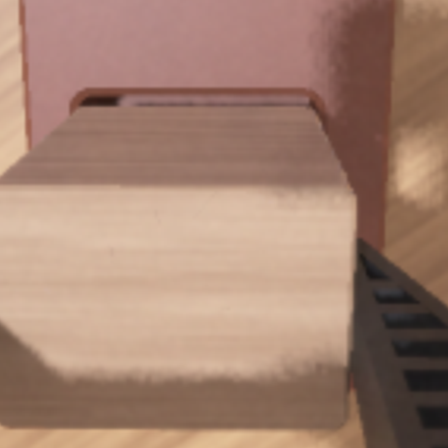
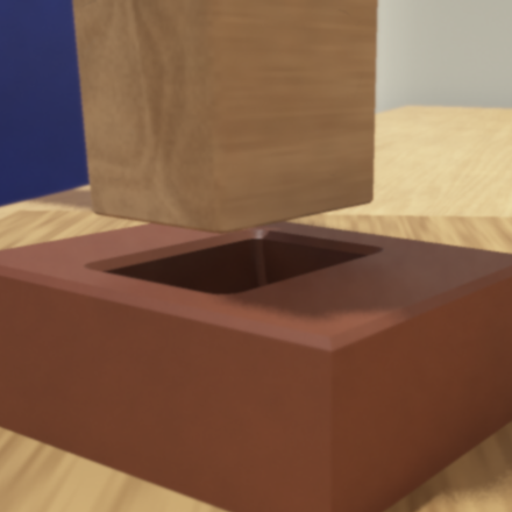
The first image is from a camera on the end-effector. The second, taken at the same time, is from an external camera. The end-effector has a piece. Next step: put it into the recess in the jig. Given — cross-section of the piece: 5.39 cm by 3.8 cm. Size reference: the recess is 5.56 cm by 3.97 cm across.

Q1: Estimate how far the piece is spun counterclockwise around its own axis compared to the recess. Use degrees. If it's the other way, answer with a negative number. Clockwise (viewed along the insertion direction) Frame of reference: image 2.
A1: 0
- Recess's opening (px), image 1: (197, 181)
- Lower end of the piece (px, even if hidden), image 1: (195, 190)
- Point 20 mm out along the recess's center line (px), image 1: (194, 199)
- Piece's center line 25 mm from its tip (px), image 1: (190, 215)
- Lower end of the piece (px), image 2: (240, 208)
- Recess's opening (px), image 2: (242, 256)
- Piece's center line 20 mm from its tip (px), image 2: (237, 113)
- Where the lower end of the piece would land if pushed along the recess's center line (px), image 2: (242, 256)
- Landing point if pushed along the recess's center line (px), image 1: (197, 181)
